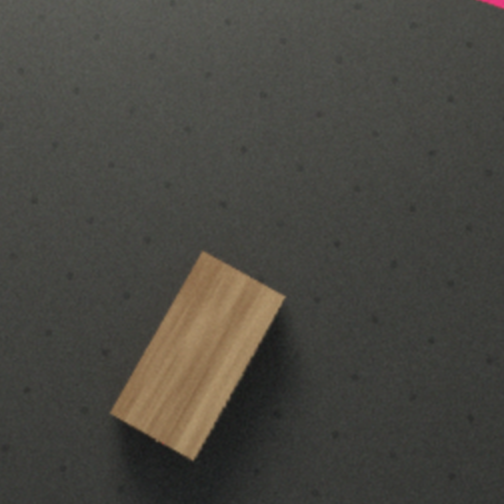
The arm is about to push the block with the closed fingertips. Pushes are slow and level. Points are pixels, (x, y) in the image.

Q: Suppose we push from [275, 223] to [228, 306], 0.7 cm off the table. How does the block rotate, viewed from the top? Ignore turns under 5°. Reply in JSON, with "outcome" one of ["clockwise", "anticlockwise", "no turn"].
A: {"outcome": "no turn"}

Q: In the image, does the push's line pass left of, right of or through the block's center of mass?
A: Through it

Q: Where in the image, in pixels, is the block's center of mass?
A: [198, 357]

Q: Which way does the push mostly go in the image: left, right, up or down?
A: down
